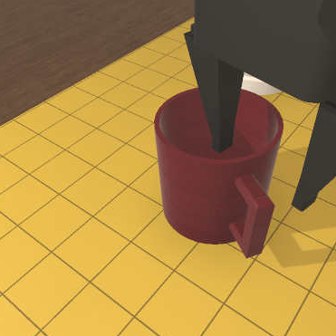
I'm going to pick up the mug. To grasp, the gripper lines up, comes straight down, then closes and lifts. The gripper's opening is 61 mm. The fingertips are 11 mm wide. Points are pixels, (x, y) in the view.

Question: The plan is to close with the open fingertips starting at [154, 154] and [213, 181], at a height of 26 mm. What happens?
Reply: It's held firmly, and lifts cleanly.
